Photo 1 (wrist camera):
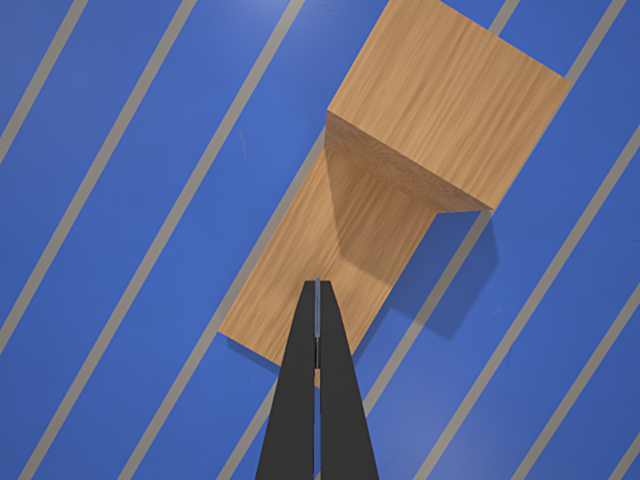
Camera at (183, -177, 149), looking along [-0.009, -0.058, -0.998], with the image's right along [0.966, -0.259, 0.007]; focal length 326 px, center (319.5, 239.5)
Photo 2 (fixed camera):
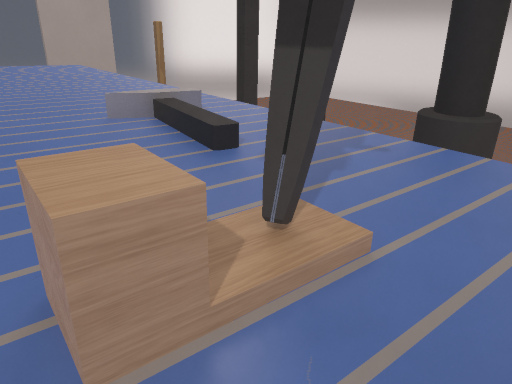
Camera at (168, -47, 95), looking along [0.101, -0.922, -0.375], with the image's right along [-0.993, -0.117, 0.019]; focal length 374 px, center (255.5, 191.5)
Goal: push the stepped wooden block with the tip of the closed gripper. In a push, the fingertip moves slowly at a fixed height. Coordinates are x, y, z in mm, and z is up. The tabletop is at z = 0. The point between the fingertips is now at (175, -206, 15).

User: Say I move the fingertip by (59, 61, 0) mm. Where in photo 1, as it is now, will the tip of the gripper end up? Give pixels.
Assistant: (418, 112)

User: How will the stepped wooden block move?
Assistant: It slides along with almost no turn.

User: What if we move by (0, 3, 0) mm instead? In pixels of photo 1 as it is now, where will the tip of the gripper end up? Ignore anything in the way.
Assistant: (315, 285)
